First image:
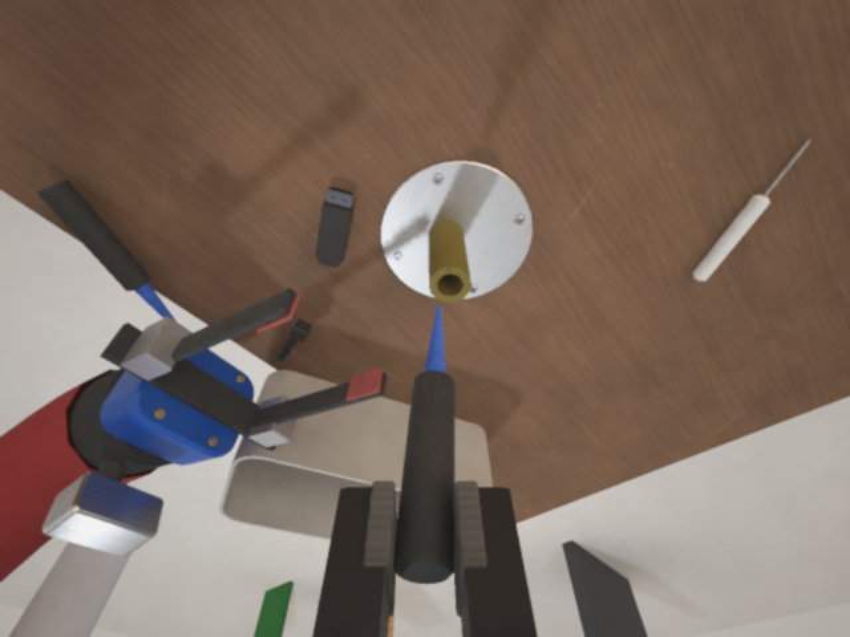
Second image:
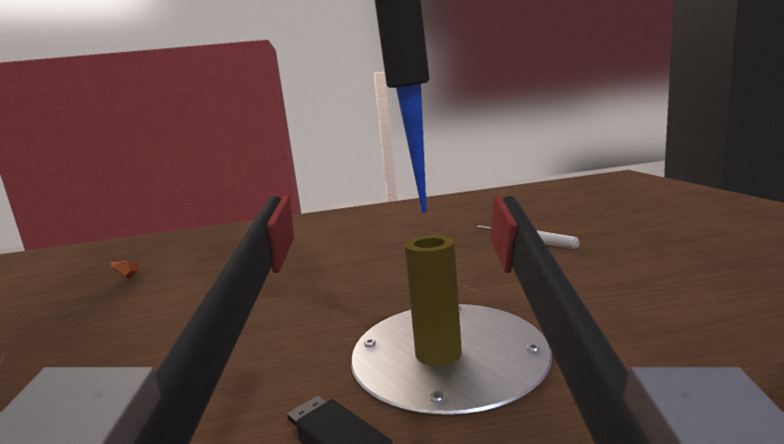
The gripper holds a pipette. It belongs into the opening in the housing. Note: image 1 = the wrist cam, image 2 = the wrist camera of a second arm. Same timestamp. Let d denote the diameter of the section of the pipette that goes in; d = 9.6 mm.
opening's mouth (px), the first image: (450, 285)
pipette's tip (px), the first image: (438, 306)
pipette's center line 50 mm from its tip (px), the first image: (434, 383)
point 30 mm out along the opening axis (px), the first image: (453, 322)
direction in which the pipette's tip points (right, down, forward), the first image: [0.06, -0.61, 0.79]
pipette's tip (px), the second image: (424, 212)
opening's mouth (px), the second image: (429, 242)
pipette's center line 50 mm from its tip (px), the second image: (408, 85)
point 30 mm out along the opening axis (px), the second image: (423, 173)
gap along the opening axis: 15 mm
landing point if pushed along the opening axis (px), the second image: (427, 247)
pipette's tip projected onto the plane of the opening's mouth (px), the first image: (438, 289)
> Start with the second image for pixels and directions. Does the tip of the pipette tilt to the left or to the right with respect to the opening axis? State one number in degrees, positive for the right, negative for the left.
2
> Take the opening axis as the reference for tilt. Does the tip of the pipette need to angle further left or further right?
Further left
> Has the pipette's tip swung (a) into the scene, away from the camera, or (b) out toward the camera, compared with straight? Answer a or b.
a
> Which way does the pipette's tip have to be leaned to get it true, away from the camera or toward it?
Toward
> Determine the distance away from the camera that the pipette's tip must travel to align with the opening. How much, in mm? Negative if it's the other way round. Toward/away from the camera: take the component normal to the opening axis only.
6
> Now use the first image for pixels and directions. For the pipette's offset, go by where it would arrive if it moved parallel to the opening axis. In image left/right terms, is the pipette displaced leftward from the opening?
Yes
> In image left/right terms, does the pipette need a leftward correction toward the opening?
No
